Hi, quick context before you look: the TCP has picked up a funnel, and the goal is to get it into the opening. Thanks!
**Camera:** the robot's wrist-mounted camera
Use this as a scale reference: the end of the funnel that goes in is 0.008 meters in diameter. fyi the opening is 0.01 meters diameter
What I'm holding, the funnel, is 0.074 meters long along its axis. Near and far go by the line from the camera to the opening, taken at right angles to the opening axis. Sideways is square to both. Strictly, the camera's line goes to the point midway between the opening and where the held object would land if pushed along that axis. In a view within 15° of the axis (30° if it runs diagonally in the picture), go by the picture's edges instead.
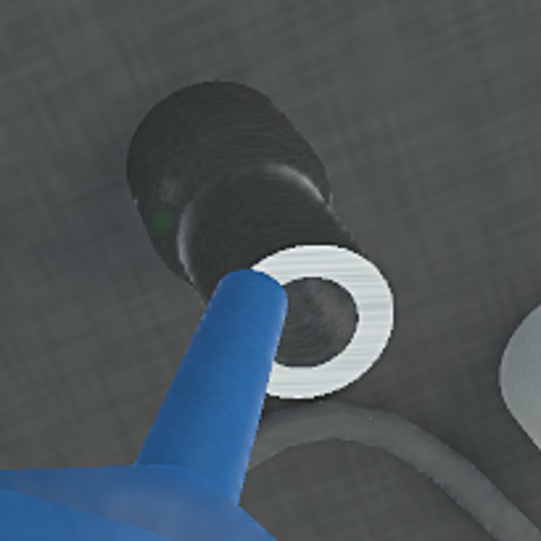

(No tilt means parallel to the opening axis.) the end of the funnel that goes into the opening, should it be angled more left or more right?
left

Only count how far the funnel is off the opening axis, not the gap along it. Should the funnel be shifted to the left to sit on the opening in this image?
No

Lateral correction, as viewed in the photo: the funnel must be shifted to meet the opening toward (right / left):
Right

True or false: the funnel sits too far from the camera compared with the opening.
False
